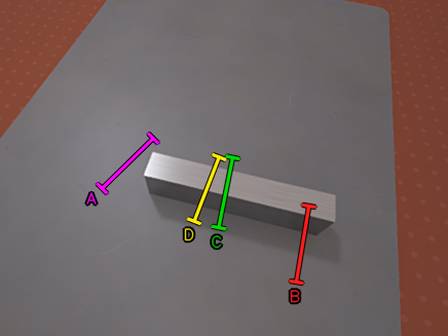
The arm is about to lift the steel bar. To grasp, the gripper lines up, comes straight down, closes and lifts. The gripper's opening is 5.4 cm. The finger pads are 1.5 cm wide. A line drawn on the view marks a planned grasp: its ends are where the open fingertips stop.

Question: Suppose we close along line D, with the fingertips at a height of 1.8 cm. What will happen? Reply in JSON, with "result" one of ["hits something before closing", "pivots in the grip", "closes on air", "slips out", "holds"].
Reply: {"result": "holds"}
